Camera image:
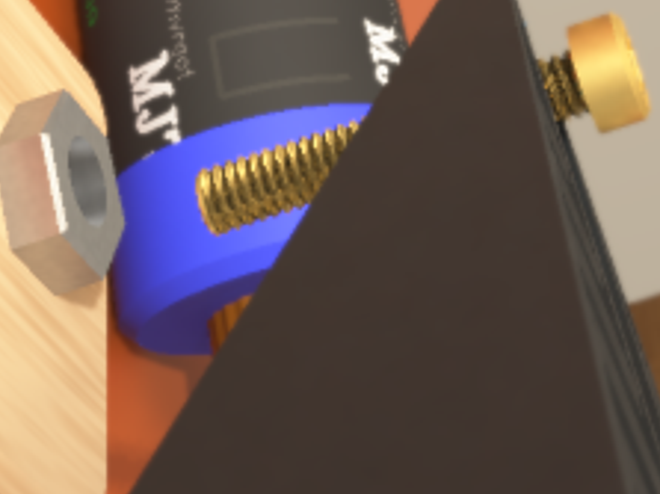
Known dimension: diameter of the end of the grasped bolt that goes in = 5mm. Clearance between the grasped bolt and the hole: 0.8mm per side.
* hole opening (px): [88, 181]
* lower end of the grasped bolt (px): [207, 203]
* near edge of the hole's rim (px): [71, 185]
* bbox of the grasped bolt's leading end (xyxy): [194, 169, 220, 236]
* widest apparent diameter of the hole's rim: 93 px
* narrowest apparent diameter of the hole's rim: 33 px
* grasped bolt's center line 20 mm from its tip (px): [465, 118]
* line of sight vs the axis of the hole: 69°
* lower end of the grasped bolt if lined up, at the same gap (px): [185, 148]
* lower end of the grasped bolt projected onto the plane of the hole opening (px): [110, 235]
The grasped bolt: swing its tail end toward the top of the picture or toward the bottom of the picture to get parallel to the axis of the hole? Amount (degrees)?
0°
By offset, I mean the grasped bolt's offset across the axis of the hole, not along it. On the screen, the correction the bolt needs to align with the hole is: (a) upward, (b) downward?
(a) upward
